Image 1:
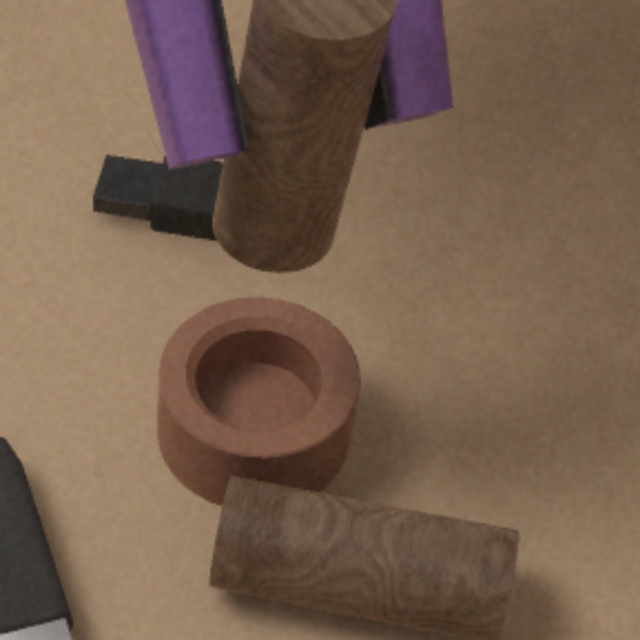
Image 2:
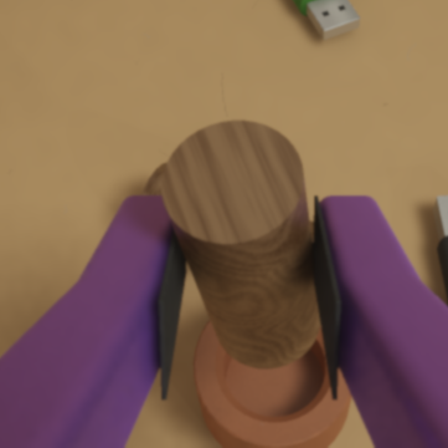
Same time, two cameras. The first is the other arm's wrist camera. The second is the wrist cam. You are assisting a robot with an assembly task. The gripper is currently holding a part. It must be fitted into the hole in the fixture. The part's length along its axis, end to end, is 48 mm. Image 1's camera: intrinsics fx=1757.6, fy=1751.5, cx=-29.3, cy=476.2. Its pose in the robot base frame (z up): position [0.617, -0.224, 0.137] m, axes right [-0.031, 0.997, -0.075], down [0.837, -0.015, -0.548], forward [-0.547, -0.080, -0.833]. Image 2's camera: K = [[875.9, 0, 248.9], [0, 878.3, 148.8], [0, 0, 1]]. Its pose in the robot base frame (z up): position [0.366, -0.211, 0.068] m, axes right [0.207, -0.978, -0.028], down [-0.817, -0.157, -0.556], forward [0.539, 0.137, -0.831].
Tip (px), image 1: (273, 227)
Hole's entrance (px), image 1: (259, 373)
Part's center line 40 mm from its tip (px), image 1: (316, 35)
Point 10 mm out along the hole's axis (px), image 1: (262, 338)
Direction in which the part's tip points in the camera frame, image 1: [-0.01, 0.57, 0.82]
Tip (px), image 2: (267, 316)
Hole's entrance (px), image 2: (274, 362)
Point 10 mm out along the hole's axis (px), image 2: (274, 345)
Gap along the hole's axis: 34 mm
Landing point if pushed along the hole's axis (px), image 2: (269, 380)
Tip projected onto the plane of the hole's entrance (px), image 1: (260, 355)

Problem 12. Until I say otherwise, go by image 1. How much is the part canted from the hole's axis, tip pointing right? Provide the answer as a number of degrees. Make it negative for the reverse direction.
-4.7

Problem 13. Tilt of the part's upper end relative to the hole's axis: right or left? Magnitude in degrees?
Right, 4.7°

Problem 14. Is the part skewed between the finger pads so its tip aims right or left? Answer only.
Left

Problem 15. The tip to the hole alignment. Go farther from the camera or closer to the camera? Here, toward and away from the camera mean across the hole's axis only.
Closer

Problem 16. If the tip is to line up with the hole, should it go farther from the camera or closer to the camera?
Closer

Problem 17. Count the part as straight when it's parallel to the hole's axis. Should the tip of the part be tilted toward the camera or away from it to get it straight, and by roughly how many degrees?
Away from the camera, 2.1°

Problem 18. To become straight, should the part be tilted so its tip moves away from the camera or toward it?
It should be tilted so its tip moves away from the camera.
